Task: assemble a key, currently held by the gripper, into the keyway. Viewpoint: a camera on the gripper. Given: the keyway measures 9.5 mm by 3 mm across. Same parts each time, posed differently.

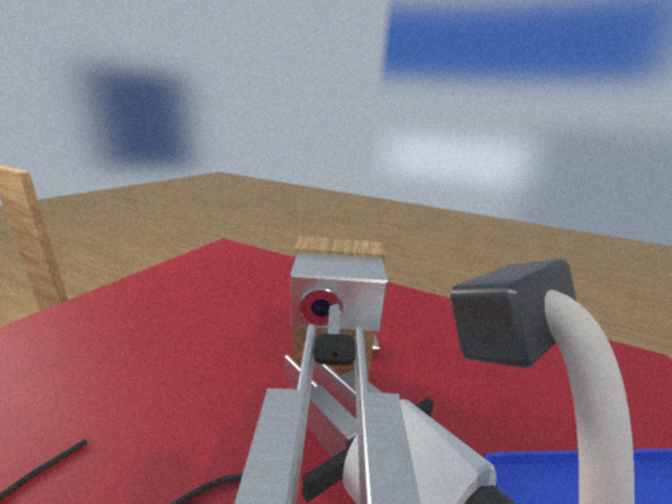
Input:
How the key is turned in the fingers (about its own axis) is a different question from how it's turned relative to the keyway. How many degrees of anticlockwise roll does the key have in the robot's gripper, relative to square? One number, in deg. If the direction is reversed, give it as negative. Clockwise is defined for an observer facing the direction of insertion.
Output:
0
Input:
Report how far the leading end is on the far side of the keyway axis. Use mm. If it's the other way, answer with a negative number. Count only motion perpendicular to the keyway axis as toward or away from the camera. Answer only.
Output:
-9.0
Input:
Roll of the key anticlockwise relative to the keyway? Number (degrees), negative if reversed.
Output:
2
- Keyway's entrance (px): (321, 308)

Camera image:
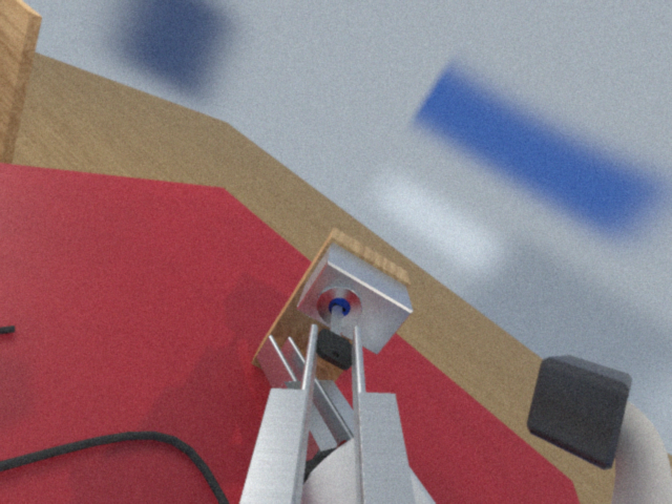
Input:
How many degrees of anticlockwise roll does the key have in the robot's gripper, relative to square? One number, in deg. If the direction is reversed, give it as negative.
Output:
-29
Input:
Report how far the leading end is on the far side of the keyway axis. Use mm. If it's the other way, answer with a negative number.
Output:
0.0
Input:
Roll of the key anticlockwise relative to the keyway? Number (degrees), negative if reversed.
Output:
0
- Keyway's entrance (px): (339, 307)

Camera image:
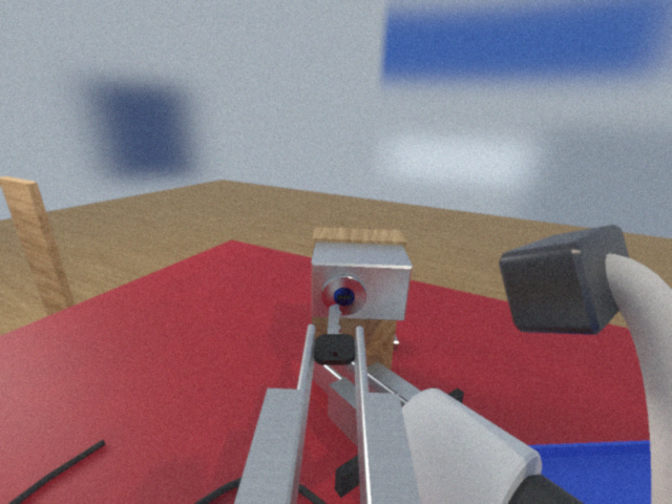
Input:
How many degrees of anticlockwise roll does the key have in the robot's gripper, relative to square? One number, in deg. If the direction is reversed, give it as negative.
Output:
4
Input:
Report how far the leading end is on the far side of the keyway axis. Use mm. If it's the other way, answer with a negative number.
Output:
3.4
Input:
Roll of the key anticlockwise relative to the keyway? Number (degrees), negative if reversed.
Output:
4
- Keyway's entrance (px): (344, 296)
